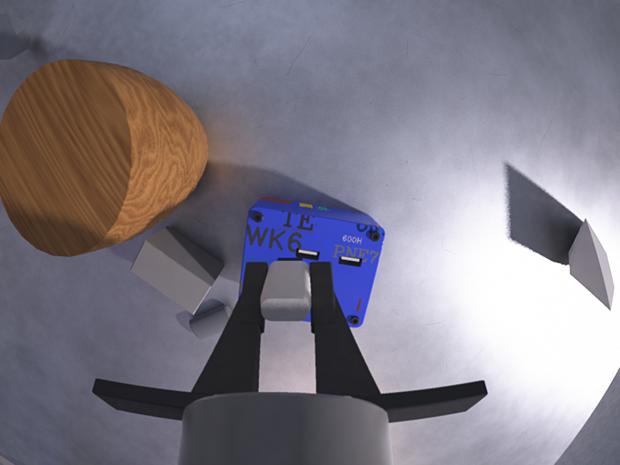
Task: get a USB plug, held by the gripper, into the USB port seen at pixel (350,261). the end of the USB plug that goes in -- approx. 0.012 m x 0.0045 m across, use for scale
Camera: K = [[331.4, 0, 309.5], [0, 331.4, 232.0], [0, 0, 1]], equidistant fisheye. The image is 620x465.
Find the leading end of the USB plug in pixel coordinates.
(290, 262)
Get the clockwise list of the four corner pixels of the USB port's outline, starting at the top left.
(339, 255), (362, 258), (360, 267), (338, 263)
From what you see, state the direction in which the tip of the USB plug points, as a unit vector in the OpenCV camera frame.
[-0.02, -0.24, 0.97]
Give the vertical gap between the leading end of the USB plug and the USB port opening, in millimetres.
15.3
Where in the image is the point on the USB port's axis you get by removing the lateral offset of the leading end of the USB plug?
(354, 271)
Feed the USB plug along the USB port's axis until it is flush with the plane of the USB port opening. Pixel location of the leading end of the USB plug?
(291, 252)
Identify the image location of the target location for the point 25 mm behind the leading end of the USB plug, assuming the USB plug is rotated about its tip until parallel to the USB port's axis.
(288, 281)
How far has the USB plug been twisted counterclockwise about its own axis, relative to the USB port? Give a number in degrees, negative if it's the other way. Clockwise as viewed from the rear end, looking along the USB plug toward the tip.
10
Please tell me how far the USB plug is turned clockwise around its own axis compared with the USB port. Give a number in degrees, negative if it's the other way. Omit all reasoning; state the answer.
-10
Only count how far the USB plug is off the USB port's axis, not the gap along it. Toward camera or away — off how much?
10.4 mm toward the camera.
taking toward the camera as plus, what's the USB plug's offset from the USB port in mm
+10.4 mm
